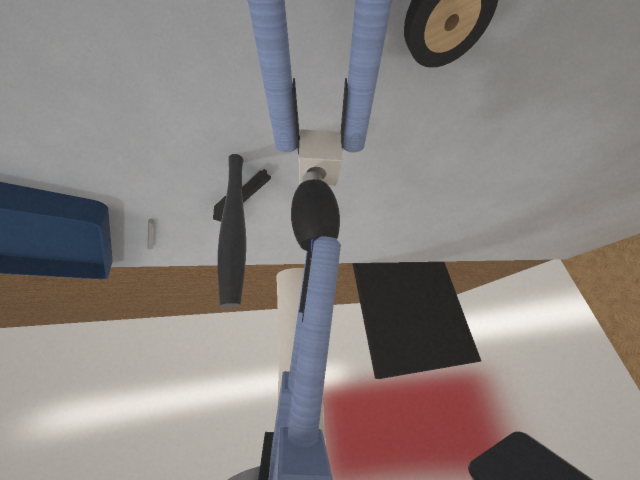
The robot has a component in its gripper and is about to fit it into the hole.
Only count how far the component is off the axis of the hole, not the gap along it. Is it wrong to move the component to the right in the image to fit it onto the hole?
No
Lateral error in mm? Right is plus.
-2 mm
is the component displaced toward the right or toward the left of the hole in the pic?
toward the left
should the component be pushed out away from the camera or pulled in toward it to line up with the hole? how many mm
pulled in toward the camera, 2 mm
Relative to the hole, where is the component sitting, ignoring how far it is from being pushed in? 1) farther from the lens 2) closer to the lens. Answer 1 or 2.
1
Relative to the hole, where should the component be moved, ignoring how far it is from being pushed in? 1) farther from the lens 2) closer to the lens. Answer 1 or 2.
2
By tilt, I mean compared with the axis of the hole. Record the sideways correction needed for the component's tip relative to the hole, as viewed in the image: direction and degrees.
Right, 5°
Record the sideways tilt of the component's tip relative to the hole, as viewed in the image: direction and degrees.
Left, 5°
